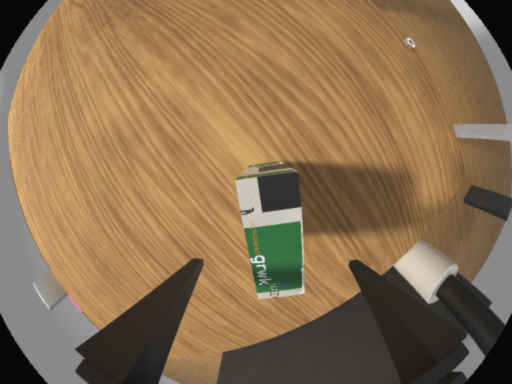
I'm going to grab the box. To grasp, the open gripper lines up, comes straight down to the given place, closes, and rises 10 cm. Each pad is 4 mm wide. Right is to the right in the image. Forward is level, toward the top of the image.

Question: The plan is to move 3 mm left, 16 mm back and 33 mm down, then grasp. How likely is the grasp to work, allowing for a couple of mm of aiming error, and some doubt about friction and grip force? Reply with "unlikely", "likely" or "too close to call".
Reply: too close to call
